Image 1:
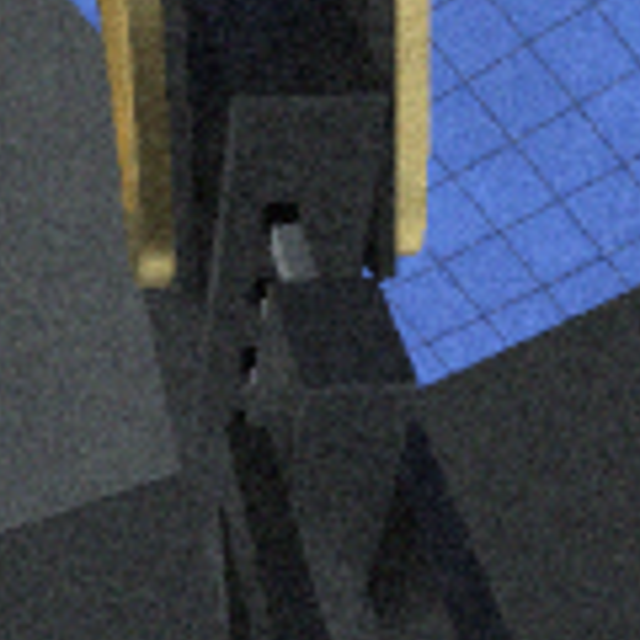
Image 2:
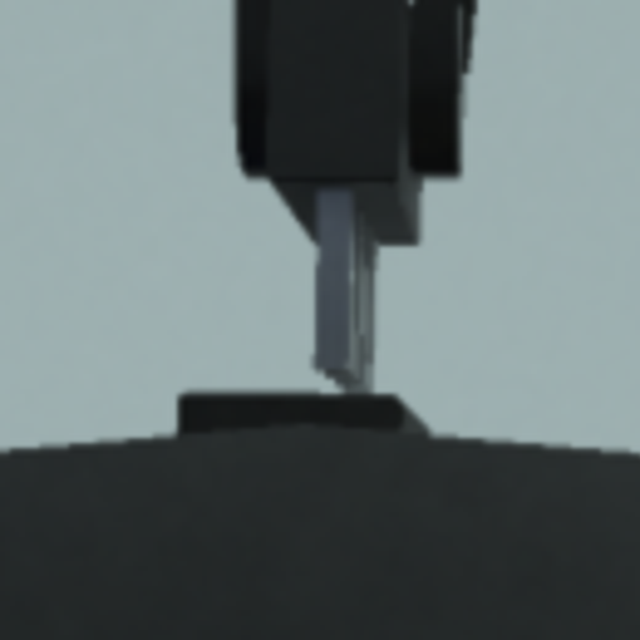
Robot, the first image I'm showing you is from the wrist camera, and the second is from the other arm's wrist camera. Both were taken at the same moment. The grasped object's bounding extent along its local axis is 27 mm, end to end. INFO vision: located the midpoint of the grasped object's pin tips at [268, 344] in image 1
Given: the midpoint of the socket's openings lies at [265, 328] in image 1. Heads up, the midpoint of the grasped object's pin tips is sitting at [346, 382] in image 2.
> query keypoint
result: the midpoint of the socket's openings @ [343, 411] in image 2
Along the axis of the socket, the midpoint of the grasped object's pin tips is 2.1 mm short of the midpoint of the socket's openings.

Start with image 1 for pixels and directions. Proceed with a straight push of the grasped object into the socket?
Yes. It's lined up and straight, so guide it straight in.
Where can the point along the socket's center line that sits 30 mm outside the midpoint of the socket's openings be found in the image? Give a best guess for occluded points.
[333, 552]
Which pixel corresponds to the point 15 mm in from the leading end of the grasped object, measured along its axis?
[299, 450]
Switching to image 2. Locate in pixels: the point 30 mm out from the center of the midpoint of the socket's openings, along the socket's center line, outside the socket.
[353, 12]
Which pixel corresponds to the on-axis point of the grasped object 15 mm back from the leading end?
[351, 184]
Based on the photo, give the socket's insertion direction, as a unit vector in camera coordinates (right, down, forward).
[-0.02, 1.00, -0.01]
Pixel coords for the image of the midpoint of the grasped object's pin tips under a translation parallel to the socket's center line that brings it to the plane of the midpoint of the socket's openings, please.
[345, 411]
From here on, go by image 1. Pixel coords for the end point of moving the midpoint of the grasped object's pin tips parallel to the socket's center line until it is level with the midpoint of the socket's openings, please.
[264, 330]
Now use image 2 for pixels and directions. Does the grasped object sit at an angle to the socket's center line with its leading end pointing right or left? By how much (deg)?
0 degrees
